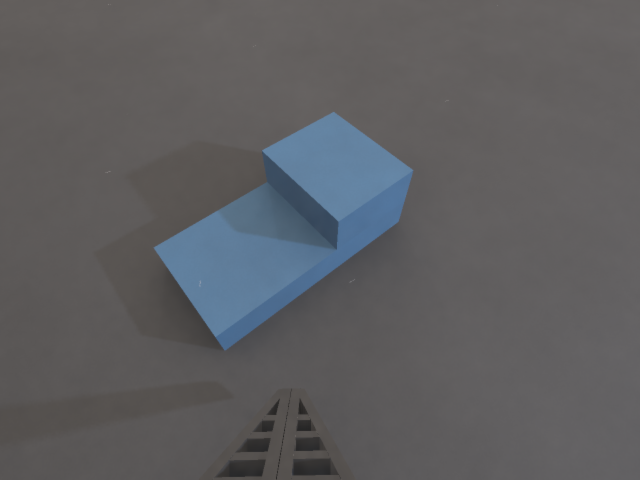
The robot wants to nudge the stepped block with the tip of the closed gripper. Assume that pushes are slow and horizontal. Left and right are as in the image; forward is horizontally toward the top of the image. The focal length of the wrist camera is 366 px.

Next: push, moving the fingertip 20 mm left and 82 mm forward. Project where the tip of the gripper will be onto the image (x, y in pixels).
(257, 218)

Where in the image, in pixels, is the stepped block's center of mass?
(302, 214)

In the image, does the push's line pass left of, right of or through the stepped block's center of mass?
Left of it

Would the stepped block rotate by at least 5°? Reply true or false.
true

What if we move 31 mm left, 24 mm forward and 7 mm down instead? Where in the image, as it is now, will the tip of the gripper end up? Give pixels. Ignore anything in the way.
(220, 338)
